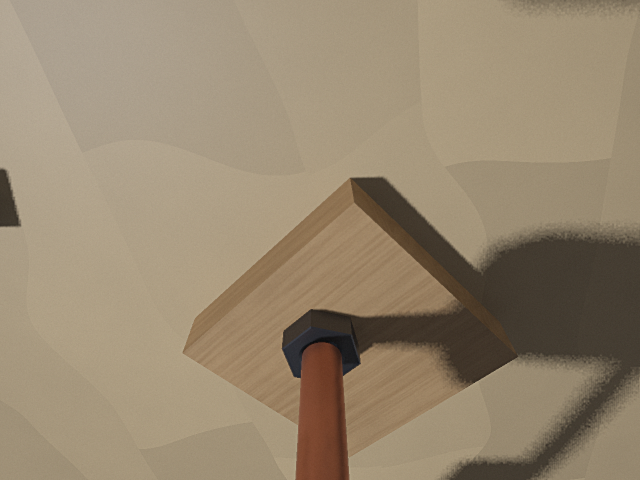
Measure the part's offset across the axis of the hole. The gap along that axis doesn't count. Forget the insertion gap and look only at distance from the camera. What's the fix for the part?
Move it away from the camera.
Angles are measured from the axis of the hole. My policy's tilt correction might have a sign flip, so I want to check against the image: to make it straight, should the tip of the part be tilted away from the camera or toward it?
The tip should be tilted toward the camera.
